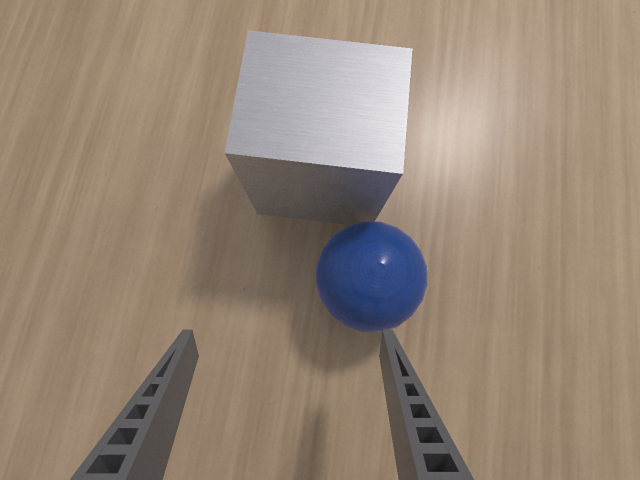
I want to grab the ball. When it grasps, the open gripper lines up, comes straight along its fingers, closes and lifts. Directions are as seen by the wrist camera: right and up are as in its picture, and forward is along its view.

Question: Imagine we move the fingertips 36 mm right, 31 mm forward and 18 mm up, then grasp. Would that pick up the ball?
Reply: Yes

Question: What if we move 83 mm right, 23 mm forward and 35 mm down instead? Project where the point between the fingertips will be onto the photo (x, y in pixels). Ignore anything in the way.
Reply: [482, 408]

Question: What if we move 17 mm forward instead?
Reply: [292, 331]

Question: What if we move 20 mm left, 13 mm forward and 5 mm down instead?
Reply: [241, 346]

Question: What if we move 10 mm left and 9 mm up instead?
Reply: [260, 319]

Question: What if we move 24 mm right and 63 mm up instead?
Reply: [352, 174]

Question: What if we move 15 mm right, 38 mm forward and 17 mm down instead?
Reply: [327, 355]
